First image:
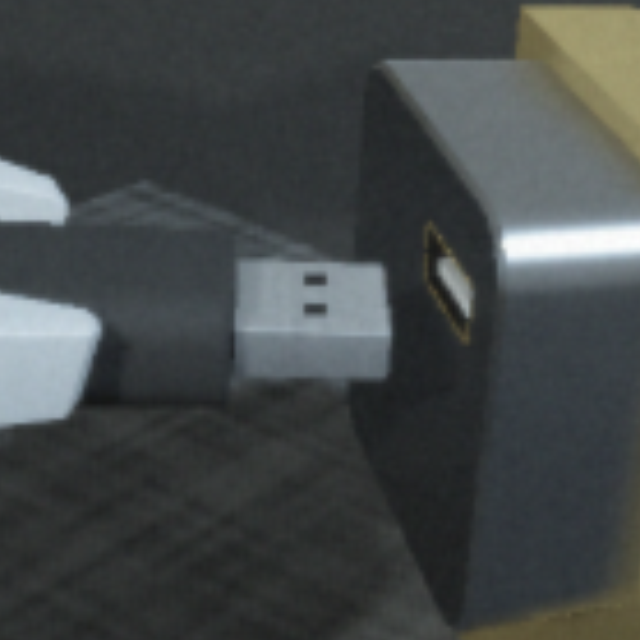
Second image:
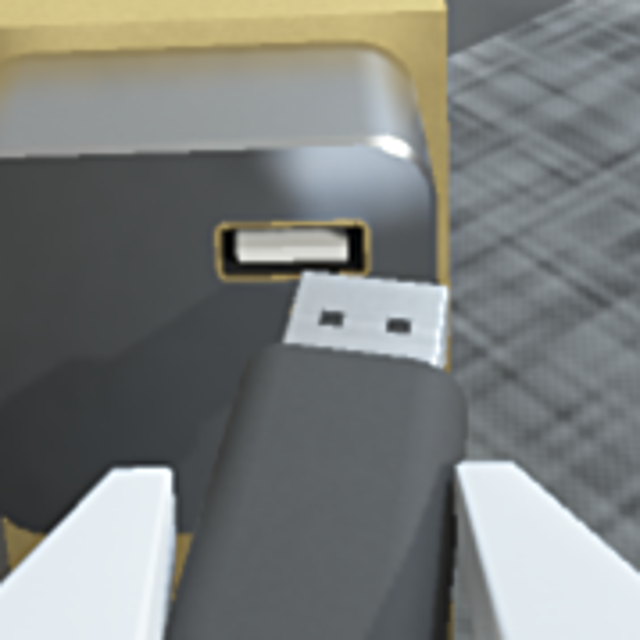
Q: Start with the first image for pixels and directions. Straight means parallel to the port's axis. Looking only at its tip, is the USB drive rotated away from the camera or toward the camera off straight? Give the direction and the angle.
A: Toward the camera, 10°
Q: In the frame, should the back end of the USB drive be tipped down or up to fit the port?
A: down
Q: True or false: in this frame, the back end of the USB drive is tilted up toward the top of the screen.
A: True
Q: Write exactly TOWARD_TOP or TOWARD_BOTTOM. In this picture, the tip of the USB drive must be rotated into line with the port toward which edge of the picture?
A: TOWARD_TOP
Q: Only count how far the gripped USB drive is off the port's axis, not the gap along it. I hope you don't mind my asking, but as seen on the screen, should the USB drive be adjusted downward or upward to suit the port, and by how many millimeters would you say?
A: Upward, 2.9 mm
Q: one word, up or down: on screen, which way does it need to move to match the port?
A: up
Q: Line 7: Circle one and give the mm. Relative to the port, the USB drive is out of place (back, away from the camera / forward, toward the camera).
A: Forward, toward the camera, 6.0 mm
